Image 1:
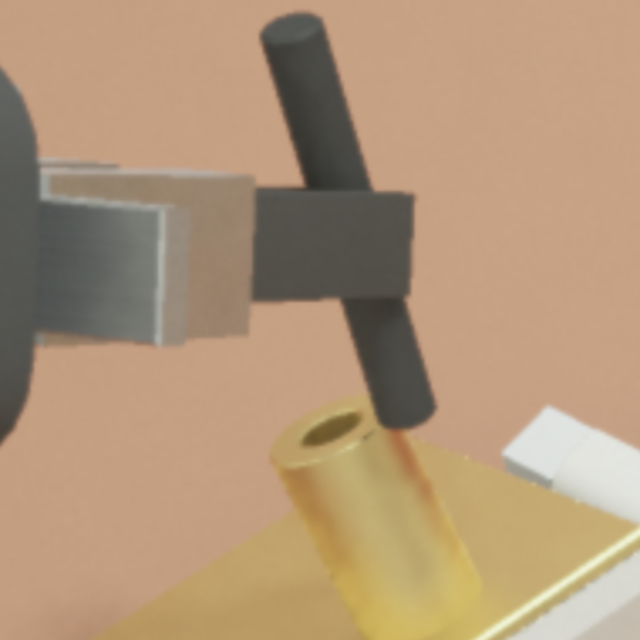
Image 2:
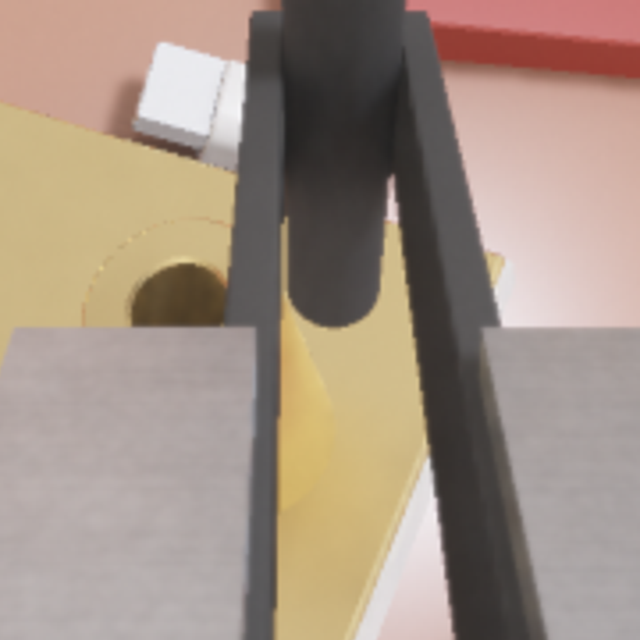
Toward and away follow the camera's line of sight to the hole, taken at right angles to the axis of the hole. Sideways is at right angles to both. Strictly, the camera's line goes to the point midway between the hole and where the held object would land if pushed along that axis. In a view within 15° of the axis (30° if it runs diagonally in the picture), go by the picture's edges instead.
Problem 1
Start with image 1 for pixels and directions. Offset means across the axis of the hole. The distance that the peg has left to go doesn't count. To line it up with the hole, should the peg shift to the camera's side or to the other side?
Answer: the other side
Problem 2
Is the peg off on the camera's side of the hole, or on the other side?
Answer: the camera's side
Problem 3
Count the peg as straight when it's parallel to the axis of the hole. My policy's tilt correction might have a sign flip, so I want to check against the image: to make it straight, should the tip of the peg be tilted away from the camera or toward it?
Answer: The tip should be tilted toward the camera.
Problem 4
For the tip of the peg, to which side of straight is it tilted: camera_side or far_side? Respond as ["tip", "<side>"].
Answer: ["tip", "far_side"]
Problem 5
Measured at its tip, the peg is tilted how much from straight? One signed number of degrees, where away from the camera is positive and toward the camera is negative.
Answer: +8°
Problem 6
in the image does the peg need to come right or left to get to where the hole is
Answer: left
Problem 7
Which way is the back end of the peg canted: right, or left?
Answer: It's canted right.
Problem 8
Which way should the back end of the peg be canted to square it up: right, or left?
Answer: It should be canted left.
